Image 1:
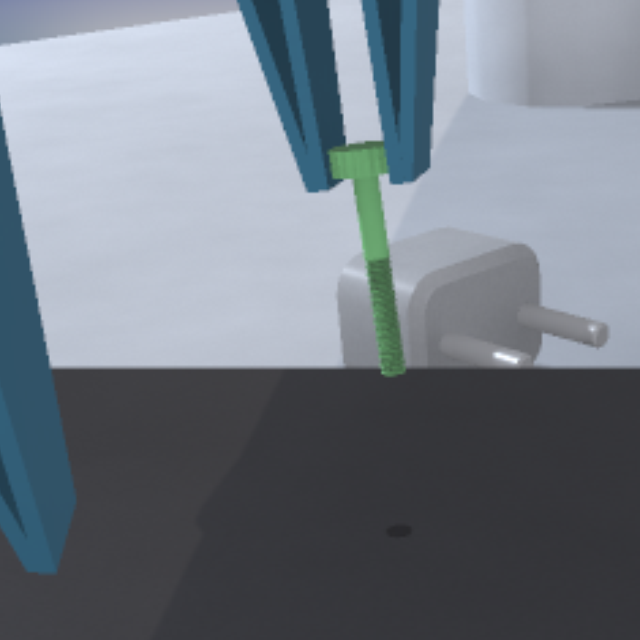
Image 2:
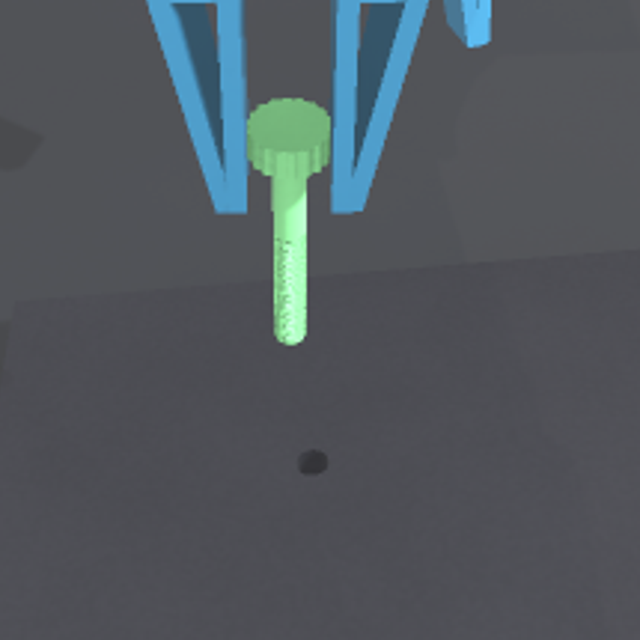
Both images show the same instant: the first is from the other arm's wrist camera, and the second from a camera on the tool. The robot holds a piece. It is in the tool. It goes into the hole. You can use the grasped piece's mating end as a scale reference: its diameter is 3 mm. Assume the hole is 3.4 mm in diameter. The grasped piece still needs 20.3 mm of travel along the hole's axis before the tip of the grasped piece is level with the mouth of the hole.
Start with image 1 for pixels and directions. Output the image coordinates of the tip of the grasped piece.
[393, 371]
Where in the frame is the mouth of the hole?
[399, 531]
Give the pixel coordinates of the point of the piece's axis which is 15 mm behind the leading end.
[375, 244]
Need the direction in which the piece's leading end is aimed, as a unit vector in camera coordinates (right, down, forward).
[0.12, 0.91, 0.39]
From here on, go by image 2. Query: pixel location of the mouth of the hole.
[312, 462]
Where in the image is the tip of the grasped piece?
[290, 333]
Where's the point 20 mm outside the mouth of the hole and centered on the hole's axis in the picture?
[296, 323]
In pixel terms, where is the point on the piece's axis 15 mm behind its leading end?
[289, 219]
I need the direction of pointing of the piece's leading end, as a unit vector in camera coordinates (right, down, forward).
[-0.02, 0.74, 0.67]
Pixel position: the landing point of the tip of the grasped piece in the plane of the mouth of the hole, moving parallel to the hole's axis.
[306, 474]
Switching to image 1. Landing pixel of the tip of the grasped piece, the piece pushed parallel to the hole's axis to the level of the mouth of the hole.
[406, 525]
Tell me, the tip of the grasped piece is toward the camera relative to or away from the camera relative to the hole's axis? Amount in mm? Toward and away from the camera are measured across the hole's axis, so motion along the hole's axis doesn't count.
1 mm away
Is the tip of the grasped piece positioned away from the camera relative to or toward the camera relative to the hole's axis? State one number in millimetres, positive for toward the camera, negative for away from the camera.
-1
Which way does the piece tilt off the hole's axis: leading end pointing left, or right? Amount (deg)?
3° right
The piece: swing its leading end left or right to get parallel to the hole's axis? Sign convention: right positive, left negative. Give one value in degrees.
-3
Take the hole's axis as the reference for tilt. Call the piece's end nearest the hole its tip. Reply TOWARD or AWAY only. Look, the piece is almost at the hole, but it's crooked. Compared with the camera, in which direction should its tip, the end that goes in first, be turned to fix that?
AWAY
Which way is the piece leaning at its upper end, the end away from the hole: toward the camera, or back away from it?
Back away from it
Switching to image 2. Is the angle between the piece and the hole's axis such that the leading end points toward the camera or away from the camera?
away
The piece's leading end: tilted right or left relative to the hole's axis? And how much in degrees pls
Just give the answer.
4° left
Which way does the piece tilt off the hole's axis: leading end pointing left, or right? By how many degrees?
4° left
